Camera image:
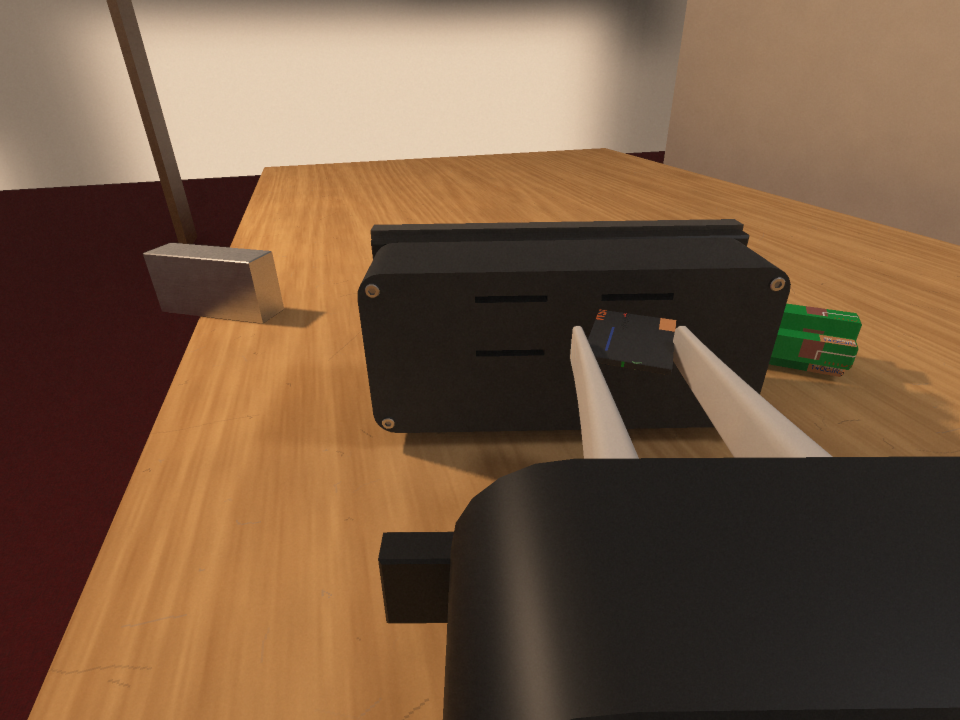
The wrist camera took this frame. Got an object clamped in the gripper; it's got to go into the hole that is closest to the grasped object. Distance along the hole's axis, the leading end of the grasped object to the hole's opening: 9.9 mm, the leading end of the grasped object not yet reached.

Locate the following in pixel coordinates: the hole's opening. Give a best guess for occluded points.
(637, 297)

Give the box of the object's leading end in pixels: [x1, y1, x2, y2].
[598, 309, 676, 325]

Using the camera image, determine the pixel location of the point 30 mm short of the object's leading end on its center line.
(626, 361)

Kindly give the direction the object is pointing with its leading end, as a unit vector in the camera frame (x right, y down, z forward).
[0.33, -0.47, 0.82]

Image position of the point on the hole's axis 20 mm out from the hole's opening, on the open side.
(655, 322)

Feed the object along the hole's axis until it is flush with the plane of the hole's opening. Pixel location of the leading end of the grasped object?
(628, 305)

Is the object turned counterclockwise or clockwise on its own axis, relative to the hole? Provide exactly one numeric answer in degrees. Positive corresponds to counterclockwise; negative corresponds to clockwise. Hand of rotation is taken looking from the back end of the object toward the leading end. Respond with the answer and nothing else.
-1

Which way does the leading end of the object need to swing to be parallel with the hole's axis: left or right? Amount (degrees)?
left, 20 deg

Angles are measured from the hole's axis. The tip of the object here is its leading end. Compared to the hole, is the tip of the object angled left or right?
Right.

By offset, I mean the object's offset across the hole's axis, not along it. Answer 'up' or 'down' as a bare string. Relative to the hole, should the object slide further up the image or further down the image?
up

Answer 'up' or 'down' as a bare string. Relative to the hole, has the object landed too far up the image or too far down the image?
down

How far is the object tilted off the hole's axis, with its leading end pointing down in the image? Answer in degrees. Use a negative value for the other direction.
0
